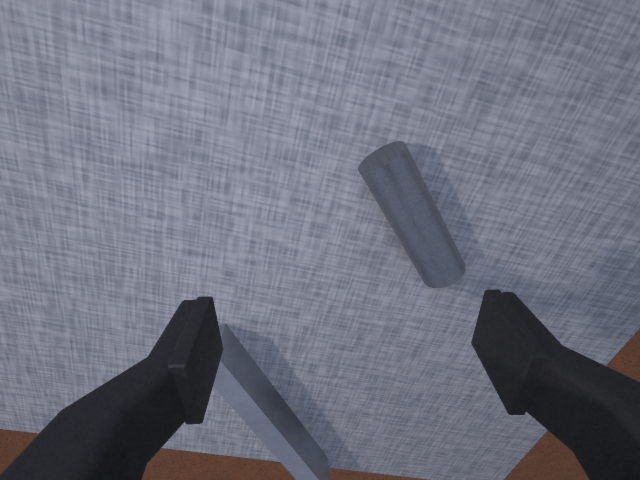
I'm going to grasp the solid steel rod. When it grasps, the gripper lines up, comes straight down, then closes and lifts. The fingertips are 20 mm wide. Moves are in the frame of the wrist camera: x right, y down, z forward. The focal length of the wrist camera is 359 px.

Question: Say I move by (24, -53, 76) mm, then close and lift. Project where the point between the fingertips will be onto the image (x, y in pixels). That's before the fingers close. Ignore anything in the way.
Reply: (382, 190)

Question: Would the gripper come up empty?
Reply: No
